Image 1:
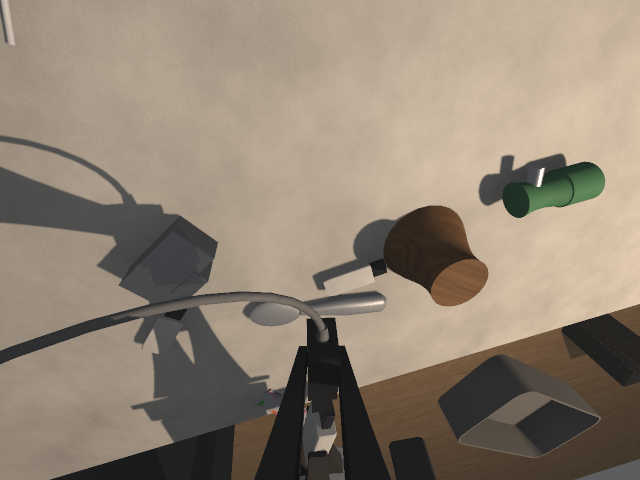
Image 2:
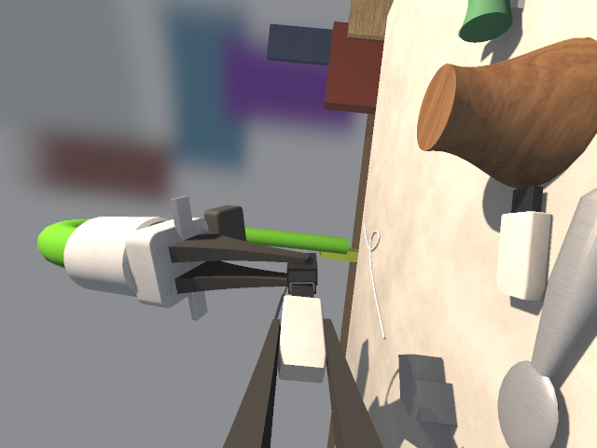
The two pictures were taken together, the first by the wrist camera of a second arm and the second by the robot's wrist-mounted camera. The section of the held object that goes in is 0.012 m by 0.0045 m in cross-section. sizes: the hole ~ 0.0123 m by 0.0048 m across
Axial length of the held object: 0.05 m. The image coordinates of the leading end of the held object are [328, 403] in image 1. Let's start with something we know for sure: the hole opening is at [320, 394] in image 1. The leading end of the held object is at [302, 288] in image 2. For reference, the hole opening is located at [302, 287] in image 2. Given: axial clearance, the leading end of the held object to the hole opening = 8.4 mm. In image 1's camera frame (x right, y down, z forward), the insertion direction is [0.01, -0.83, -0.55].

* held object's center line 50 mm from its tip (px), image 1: [311, 449]
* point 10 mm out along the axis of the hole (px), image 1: [320, 405]
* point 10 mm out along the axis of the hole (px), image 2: [301, 296]
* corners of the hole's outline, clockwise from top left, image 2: [291, 283], [312, 283], [312, 291], [291, 291]
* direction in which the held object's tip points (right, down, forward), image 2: [0.01, -0.41, 0.91]
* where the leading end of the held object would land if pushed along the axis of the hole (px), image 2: [302, 281]
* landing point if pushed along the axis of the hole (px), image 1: [328, 393]
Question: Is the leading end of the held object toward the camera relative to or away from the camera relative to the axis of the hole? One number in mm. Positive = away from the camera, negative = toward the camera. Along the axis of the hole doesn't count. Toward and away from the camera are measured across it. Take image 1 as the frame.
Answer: 0.5
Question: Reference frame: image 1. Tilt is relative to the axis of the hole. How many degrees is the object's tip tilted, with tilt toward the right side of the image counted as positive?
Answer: 9.3°
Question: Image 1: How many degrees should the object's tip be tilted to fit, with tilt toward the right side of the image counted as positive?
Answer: -9.3°
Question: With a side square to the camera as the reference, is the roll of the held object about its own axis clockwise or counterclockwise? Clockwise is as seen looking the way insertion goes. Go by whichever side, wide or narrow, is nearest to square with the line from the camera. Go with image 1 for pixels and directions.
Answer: clockwise
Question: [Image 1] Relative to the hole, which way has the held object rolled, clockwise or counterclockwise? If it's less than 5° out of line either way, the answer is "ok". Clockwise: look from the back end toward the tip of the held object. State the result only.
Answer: clockwise
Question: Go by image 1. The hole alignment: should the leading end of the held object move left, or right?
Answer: left
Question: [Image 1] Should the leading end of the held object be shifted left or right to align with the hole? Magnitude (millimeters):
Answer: left, 3.7 mm
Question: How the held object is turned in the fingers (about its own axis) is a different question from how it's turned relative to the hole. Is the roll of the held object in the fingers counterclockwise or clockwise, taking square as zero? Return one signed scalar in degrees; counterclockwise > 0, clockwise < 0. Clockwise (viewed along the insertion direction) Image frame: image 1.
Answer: -7.5
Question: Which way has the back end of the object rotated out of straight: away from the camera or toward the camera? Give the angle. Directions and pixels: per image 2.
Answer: Away from the camera, 9.3°
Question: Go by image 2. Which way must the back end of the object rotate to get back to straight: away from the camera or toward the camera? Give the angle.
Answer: Toward the camera, 9.3°
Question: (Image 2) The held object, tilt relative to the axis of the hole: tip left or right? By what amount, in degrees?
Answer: left, 0.8°
